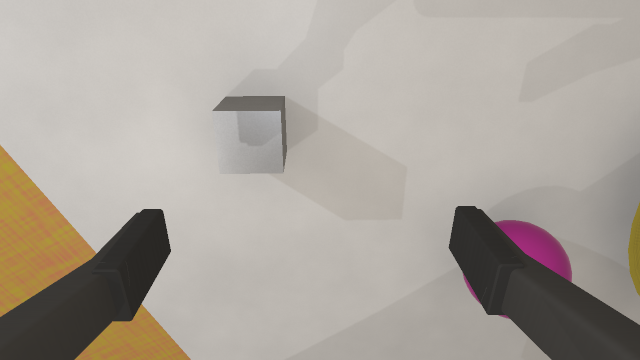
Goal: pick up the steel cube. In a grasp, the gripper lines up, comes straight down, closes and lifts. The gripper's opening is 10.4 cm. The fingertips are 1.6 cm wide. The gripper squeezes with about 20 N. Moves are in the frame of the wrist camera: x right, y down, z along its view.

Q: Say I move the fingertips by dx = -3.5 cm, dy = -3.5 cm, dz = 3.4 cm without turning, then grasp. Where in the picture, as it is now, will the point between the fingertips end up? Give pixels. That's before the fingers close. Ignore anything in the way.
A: [235, 144]

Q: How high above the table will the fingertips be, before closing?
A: 3.9 cm

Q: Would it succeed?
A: No

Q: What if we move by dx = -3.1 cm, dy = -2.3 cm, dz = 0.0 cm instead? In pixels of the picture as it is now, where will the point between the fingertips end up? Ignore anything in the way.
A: [225, 165]

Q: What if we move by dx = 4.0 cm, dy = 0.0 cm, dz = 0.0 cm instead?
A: [419, 229]
